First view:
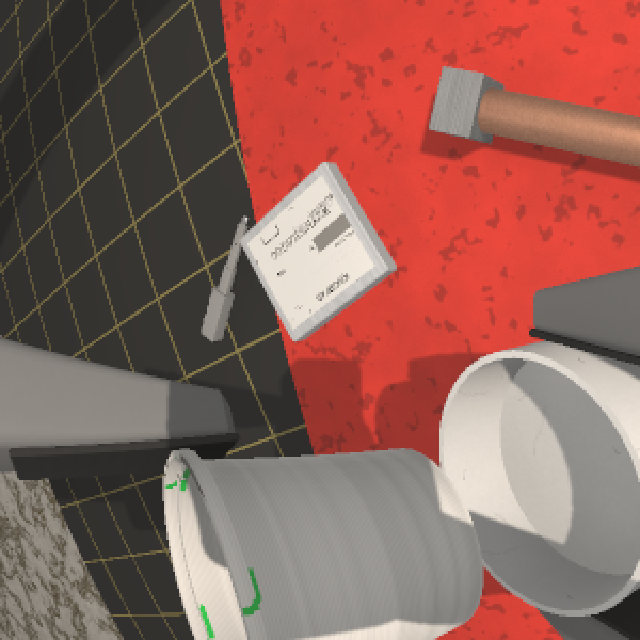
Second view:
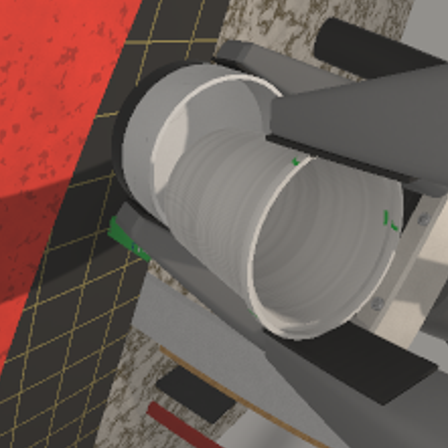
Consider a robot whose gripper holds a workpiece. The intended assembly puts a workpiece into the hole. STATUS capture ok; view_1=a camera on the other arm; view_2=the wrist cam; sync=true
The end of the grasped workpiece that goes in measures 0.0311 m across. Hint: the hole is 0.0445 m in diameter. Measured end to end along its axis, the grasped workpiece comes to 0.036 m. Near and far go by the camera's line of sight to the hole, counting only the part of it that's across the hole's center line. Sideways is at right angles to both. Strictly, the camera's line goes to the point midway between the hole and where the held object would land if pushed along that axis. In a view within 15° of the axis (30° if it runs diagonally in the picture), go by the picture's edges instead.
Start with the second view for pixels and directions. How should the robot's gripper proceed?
Swing the workpiece's tail end 3 degrees down in the image, pivoting on its leading end. Move the workpiece 0.0075 m up in the image and 0.0096 m away from the camera. Then slide it straight in.
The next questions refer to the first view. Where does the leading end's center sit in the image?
(420, 539)
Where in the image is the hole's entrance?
(530, 490)
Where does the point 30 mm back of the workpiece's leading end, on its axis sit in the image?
(243, 584)
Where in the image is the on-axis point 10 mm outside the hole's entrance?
(483, 510)
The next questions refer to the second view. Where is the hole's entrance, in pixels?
(229, 161)
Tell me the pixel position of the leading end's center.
(223, 192)
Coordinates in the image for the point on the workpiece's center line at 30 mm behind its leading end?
(312, 233)
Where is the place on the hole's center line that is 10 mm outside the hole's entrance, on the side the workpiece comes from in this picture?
(252, 173)
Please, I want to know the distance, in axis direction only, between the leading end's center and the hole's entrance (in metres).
0.0151 m
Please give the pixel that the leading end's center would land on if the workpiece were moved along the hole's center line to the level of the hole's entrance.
(189, 172)
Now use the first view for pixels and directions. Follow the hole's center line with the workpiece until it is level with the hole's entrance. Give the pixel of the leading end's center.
(490, 511)
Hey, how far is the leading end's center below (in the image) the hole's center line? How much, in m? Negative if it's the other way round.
0.0006
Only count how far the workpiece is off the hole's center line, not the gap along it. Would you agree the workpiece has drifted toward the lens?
No
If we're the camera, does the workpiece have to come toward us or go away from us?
toward us
